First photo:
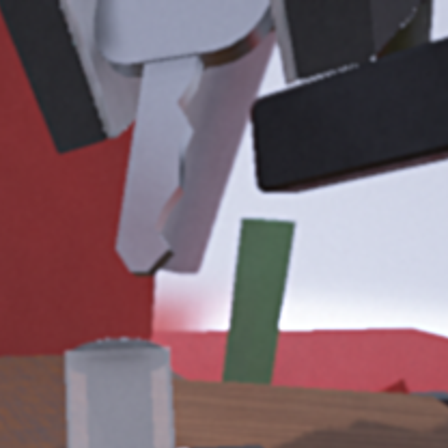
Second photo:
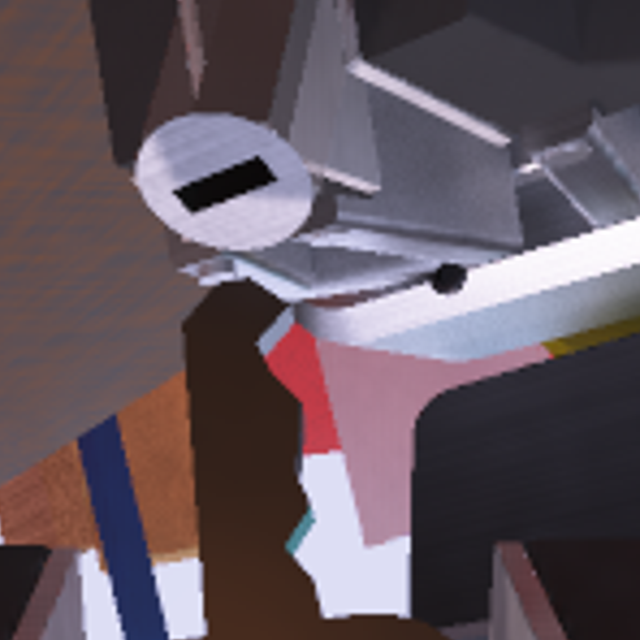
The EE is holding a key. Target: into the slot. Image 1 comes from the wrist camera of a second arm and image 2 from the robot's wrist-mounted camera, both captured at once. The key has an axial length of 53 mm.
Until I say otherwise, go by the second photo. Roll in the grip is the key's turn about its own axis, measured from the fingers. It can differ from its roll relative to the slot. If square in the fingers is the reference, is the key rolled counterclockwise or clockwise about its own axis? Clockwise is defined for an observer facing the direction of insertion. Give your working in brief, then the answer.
Across its tip, its midline runs from (219, 292) to (251, 286)
Square in the fingers, that would run from (219, 290) to (251, 288)
So it's rolled about 8° counterclockwise
So: counterclockwise

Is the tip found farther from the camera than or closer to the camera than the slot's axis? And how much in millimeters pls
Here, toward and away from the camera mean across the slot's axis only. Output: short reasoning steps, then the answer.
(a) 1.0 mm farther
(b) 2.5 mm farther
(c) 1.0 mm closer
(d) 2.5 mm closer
The second photo: tip at (235, 289), slot at (224, 185)
The first photo: tip at (141, 274), slot at (117, 359)
Let g be the gap along the axis, d the offset away from the second photo's camera, and s the offset to the right in the second photo
s ≈ 2.6 mm
In the second photo it looks 6.6 mm out along the axis: 0.72 g + 0.7 d - 0.01 s = 6.6
In the first photo it looks 3.6 mm across the axis (right is positive): -0.7 d + 0.72 s = 3.6
Solving: g = 11.6 mm, d = -2.5 mm
So: d

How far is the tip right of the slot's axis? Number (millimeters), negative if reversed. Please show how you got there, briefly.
Tip at (235, 289), slot at (224, 185)
Gap along the axis ≈ 11.7 mm
Pushed straight in, it lands at (263, 169)
Its miss has a component of 33.9 px right
Scale that way ≈ 13.21 px/mm
Offset = 33.9 / 13.21 = 2.6 mm
So: +2.6

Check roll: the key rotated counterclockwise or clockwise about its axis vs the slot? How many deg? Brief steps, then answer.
Across its tip, its midline runs from (219, 292) to (251, 286)
Matched to the slot, that would run from (222, 296) to (248, 282)
So it's rolled about 25° clockwise
So: clockwise, 25°

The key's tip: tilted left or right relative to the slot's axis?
left

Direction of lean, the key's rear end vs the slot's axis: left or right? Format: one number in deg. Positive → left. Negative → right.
-15

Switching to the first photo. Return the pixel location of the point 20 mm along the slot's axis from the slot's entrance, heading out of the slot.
(112, 217)

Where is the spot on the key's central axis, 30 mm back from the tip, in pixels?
(177, 45)

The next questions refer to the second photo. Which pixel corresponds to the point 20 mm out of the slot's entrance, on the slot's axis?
(173, 395)

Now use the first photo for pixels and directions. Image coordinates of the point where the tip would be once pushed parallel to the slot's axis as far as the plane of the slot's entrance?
(145, 358)

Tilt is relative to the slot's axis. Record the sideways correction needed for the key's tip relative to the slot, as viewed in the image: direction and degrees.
Right, 11°

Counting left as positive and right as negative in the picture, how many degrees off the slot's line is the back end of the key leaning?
-11°
